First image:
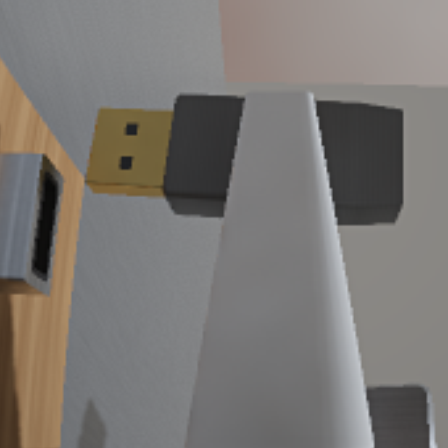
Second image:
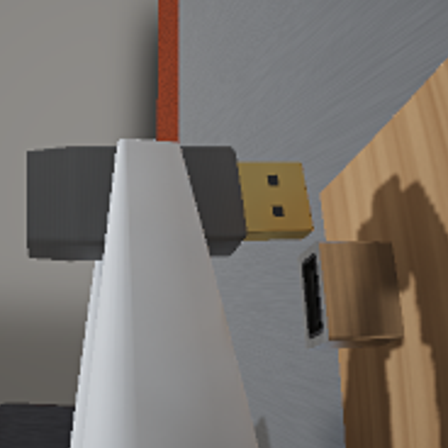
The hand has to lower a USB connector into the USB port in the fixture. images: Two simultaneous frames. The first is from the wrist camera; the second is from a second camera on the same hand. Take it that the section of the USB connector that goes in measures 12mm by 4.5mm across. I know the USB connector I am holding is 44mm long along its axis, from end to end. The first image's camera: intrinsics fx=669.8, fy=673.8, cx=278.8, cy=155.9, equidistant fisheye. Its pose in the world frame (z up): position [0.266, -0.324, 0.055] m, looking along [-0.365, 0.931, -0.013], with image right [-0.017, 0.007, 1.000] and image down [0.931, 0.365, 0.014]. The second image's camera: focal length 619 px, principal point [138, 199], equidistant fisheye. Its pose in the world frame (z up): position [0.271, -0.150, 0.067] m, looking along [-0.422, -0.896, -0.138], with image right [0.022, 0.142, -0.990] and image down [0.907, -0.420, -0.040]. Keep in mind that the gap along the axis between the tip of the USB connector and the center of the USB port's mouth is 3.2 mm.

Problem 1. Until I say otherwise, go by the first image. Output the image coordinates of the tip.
[95, 150]
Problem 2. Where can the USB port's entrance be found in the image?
[45, 226]
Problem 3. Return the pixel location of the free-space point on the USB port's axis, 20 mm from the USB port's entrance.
[195, 231]
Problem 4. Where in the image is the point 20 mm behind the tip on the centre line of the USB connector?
[229, 157]
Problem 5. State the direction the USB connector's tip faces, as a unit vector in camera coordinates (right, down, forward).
[-1.00, -0.05, 0.05]
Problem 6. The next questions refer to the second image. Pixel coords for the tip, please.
[303, 200]
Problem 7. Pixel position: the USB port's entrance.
[312, 296]
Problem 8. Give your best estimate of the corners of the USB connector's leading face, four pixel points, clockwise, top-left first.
[302, 161], [314, 230], [304, 239], [292, 173]
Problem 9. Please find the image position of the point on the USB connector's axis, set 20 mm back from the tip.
[184, 202]
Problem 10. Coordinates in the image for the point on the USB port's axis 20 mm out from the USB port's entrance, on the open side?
[197, 296]
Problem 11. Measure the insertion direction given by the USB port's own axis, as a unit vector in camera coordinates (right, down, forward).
[0.99, 0.04, 0.14]
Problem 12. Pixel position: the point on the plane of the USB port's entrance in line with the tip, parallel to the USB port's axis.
[320, 201]
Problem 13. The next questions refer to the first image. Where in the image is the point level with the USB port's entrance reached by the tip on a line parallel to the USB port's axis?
[75, 149]
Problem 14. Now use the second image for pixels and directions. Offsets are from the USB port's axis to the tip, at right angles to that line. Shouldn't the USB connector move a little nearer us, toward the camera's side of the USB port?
No
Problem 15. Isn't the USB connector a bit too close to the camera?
Yes
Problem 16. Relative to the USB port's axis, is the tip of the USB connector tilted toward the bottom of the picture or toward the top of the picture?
up
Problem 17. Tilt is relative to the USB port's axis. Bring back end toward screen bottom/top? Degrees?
Toward screen top, 3.2°
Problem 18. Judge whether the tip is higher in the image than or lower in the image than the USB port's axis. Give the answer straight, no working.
higher
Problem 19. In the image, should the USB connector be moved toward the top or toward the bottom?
Bottom
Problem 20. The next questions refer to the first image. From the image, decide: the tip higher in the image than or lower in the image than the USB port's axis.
higher
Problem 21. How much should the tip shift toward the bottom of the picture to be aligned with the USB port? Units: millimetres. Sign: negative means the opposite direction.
10.7
